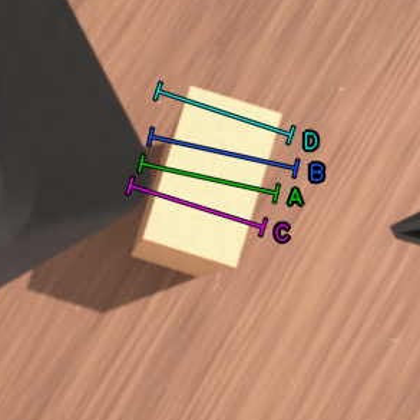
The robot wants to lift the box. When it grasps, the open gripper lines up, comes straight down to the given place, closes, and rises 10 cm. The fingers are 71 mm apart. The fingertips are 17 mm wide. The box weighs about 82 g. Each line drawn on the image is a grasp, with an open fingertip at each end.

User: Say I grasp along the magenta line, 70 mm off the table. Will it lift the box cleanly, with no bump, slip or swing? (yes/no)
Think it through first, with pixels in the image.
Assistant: Open fingertips: (130, 185) and (263, 227)
Way in: clear.
The fingers overlap it by 27 mm from their tips.
Width at the pads: 44 mm
Once gripped, the pads press on it head-on.
Weight: about 82 g
Center of mass: (195, 194), 10 mm horizontally from the middle of where it's gripped
The pads can hold that.
Answer: yes
